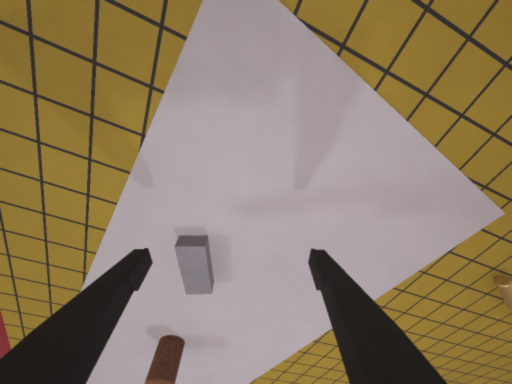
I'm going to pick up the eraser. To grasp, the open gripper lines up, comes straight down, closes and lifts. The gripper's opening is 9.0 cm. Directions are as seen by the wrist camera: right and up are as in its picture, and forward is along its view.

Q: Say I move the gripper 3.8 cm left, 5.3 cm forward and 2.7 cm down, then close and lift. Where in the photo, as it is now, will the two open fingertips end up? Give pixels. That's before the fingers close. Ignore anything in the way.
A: (137, 268) and (247, 268)

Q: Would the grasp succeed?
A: Yes.

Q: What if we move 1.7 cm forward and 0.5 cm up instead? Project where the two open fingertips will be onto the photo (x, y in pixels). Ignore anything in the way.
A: (164, 239) and (302, 239)
